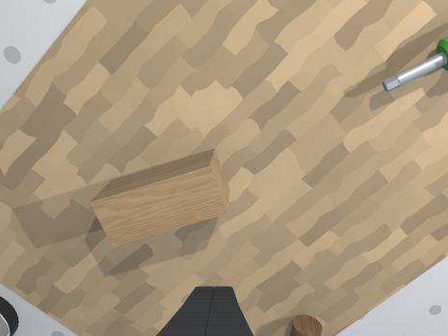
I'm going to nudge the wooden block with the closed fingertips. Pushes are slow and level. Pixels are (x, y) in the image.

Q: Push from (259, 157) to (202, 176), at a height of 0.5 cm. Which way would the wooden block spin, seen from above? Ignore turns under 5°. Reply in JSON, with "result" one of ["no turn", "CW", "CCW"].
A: {"result": "no turn"}
